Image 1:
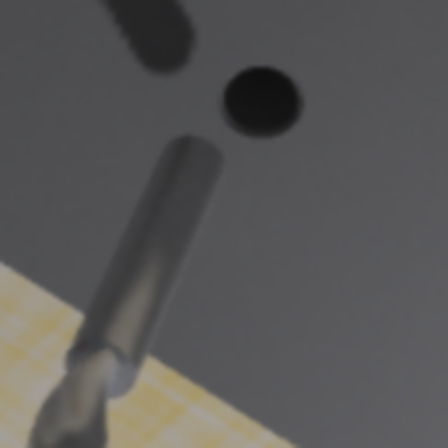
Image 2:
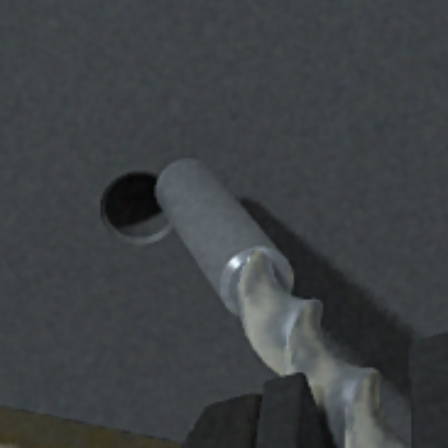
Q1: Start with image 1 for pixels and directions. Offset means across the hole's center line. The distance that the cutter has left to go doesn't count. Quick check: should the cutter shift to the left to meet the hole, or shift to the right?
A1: It should shift to the right.
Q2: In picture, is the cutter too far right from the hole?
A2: No
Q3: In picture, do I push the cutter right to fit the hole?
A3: Yes
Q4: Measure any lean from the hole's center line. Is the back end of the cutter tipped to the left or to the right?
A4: left
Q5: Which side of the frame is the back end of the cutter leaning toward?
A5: Left
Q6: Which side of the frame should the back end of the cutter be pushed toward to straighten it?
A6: Right
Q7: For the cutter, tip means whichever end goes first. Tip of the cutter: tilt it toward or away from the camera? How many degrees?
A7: Away, 3°
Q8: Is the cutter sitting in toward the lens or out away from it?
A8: out
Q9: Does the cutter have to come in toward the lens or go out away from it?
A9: in
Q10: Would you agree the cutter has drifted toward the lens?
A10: No
